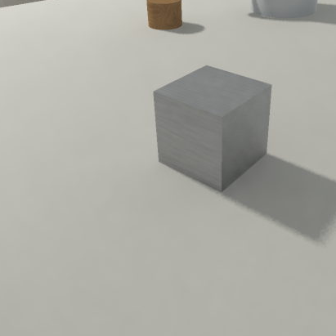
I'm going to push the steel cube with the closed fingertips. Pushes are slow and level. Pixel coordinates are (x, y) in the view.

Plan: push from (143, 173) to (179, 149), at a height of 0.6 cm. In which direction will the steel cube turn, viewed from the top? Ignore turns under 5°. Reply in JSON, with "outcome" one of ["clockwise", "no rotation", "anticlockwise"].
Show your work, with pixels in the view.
In the view, it goes mostly right.
The center of mass is at (213, 124). Projected to the push's height, it's at (213, 148).
The push's line passes above the center of mass.
Pushing right, above the center of mass, turns it clockwise.
Answer: {"outcome": "clockwise"}
